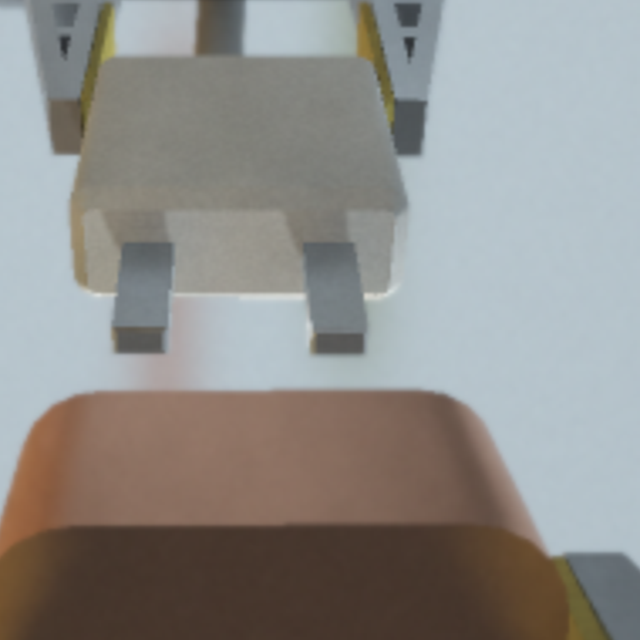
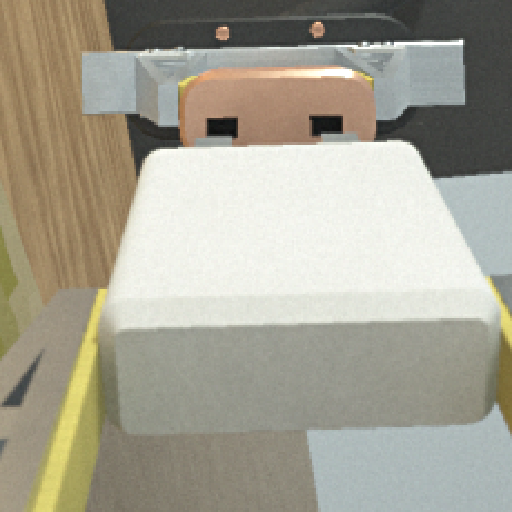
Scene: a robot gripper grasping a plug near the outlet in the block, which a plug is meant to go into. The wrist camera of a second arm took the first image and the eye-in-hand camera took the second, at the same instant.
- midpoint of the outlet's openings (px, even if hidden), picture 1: x=248, y=464
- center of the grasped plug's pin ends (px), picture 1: x=239, y=343
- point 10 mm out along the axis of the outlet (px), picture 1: x=244, y=410
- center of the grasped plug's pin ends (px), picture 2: x=276, y=144
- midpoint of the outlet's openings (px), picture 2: x=274, y=126
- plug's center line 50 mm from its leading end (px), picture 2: x=297, y=335
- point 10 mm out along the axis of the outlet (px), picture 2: x=274, y=133
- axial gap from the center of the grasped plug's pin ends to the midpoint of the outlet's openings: 25.0 mm
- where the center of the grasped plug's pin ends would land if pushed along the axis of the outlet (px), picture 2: x=274, y=126
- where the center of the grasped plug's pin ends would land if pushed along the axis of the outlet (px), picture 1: x=248, y=464
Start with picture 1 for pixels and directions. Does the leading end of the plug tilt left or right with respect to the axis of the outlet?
left
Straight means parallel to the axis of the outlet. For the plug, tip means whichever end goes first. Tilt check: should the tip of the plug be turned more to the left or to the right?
right
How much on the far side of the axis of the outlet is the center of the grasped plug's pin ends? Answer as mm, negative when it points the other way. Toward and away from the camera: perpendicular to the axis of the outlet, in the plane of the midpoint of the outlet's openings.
0.0
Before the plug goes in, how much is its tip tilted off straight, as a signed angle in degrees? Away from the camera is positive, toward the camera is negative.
+16.1°
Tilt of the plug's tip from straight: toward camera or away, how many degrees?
Away, 16.1°
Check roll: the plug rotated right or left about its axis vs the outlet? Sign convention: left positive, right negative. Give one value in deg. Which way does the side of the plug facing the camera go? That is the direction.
0.0
